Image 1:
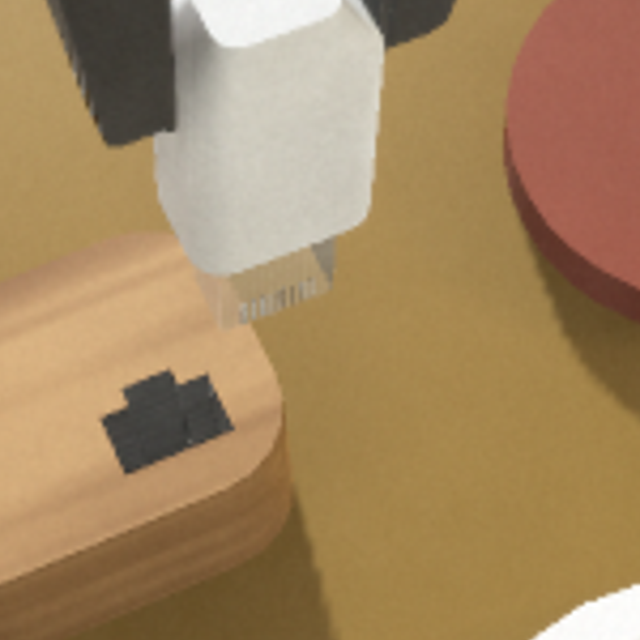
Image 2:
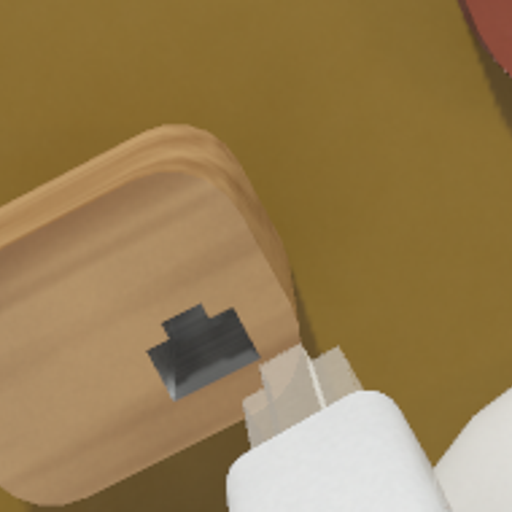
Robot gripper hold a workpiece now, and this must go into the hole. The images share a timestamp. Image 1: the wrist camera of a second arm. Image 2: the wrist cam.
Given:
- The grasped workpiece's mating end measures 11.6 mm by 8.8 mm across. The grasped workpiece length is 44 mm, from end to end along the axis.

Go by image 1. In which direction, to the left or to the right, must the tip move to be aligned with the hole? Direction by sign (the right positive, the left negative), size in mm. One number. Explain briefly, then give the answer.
Tip at (263, 285), hole at (166, 423)
Gap along the axis ≈ 20.5 mm
Pushed straight in, it lands at (276, 380)
Its miss has a component of 115.7 px to the right
Scale that way ≈ 9.56 px/mm
Offset = 115.7 / 9.56 = 12.1 mm
=> -12.1

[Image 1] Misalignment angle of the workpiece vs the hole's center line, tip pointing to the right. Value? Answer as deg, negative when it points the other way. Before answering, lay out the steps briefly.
Tip at (263, 285)
30 mm back along its center line: (264, 101)
If it were straight, that would be at (239, 109)
The difference has a component of 26.3 px to the right
At about 11.98 px/mm, that's 26.3 / 11.98 = 2.2 mm
Its back end leans asin(2.2 / 30) = 4° that way, so its tip points to the left
=> -4

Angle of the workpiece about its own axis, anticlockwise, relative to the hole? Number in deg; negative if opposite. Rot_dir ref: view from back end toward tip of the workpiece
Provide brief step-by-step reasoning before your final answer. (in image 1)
Across its tip, its midline runs from (208, 306) to (318, 264)
Matched to the hole, that would run from (207, 305) to (318, 264)
So it's rolled about 1° anticlockwise
=> 1
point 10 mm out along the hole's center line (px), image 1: (156, 381)
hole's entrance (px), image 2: (203, 354)
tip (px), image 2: (305, 399)
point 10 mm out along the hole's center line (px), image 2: (202, 396)
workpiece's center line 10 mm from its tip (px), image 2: (320, 451)
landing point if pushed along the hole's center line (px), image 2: (292, 311)

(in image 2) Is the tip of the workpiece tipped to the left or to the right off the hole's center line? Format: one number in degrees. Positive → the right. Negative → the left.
-4

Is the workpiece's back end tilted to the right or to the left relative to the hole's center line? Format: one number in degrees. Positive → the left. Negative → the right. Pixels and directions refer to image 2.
-4

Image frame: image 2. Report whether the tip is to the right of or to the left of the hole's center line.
right

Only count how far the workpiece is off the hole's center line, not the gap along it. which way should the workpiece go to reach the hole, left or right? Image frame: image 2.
left
